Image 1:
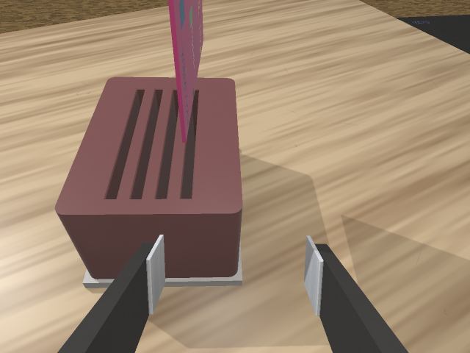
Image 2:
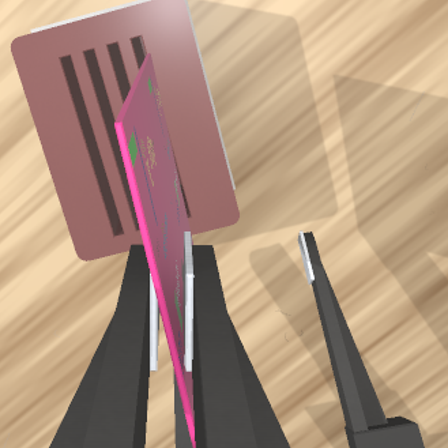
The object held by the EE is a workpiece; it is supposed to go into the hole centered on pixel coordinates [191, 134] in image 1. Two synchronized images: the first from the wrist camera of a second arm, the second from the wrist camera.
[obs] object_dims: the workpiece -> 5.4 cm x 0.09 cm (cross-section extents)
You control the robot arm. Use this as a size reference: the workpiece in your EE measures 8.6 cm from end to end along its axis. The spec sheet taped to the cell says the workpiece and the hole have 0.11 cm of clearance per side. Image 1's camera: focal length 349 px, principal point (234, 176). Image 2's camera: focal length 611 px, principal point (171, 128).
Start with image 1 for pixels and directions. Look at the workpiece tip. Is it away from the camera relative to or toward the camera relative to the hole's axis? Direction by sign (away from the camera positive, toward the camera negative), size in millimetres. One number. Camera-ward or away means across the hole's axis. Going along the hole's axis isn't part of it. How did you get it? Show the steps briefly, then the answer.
Image 1: leading end at (194, 82), hole at (191, 134)
Image 2: leading end at (171, 155), hole at (162, 131)
Let g be the gap along the axis, d the offset away from image 1's camera, and s the offset to the right in image 1
s ≈ 2.2 mm
In image 1 it looks 15.0 mm out along the axis: 0.78 g + 0.63 d - 0.01 s = 15.0
In image 2 it looks 6.1 mm out along the axis: 0.22 g - 0.88 d - 0.42 s = 6.1
Solving: g = 21.4 mm, d = -2.6 mm
Final answer: -2.6
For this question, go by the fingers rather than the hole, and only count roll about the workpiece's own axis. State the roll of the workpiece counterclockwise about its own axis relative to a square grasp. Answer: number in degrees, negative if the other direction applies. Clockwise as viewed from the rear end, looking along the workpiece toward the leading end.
13
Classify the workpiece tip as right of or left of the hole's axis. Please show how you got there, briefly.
Leading end at (194, 82), hole at (191, 134)
Gap along the axis ≈ 21.5 mm
Pushed straight in, it lands at (198, 139)
Its miss has a component of 6.4 px right
Scale that way ≈ 2.99 px/mm
Offset = 6.4 / 2.99 = 2.1 mm
Final answer: right
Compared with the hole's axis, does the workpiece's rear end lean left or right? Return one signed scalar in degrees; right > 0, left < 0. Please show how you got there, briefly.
Leading end at (194, 82)
20 mm back along its center line: (190, 10)
If it were straight, that would be at (190, 10)
The difference has a component of 0.0 px right
At about 4.05 px/mm, that's 0.0 / 4.05 = 0.0 mm
Its rear end leans asin(0.0 / 20) = 0° that way
Final answer: 0
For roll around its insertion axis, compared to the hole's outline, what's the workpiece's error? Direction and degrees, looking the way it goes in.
Clockwise 3°
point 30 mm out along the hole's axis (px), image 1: (185, 50)
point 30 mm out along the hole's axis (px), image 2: (159, 157)
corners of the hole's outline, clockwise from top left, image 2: (131, 38), (141, 36), (191, 217), (181, 219)
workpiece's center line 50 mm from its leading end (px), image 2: (170, 226)
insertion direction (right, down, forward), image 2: [0.00, -0.21, 0.98]
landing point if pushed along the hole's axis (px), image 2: (172, 136)
